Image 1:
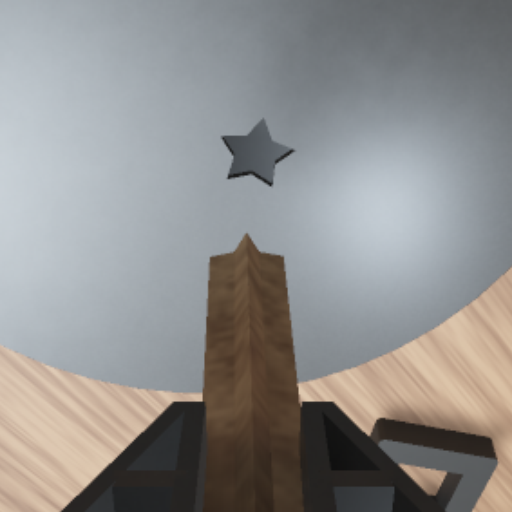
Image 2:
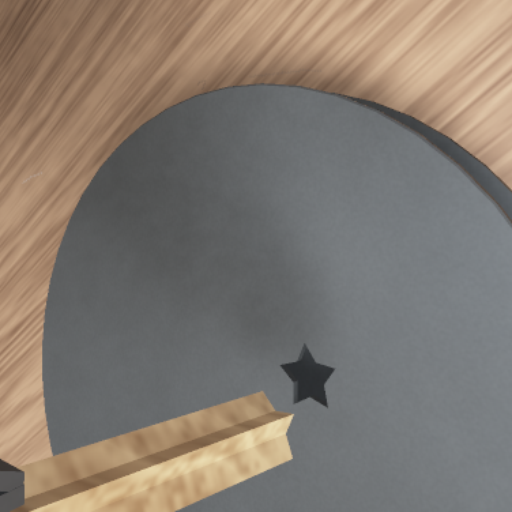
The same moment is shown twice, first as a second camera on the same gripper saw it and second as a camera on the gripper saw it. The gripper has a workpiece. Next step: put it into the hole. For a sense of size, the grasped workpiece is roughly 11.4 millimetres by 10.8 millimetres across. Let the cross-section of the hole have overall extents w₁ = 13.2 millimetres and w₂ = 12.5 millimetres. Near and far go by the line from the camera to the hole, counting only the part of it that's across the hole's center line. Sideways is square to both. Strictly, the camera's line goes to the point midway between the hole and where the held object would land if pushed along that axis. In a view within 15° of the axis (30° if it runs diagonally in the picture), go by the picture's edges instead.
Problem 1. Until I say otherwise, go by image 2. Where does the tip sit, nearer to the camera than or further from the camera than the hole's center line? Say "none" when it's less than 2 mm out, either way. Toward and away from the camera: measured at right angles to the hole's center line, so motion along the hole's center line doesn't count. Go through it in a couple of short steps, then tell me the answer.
Image 2: tip at [272, 427], hole at [307, 377]
Image 1: tip at [246, 265], hole at [255, 154]
Let g be the gap along the axis, d the offset away from image 2's camera, and s the offset downward in image 2
s ≈ 5.1 mm
In image 2 it looks 8.5 mm out along the axis: 0.59 g + 0.81 d - 0.03 s = 8.5
In image 1 it looks 16.9 mm out along the axis: 0.43 g - 0.76 d + 0.49 s = 16.9
Solving: g = 22.9 mm, d = -6.0 mm
So: nearer

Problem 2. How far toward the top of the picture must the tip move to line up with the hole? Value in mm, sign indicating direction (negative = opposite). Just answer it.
5.1

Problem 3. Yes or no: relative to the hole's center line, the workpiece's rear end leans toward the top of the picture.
yes

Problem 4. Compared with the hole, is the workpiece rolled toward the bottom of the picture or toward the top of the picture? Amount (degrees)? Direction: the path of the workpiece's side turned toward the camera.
11 deg up

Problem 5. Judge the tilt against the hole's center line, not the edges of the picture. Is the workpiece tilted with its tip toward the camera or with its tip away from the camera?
It's tilted 4° with its tip toward the camera.

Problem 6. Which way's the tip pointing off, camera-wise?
Toward the camera.

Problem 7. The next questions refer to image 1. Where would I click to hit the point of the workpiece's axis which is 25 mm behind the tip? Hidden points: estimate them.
[249, 351]

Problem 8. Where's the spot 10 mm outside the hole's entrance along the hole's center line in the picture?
[255, 181]

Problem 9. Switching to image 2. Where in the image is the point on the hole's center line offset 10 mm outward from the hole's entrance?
[279, 390]

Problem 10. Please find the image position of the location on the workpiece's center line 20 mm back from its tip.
[180, 462]

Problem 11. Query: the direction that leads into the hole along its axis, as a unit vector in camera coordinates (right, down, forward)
[0.59, -0.01, 0.80]

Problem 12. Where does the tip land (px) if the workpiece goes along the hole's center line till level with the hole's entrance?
[342, 391]

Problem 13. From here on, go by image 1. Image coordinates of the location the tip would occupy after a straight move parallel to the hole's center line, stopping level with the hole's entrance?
[249, 195]

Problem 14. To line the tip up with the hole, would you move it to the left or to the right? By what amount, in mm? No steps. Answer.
0.9 mm right

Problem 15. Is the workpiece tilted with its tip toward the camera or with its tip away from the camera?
It's tilted 5° with its tip away from the camera.
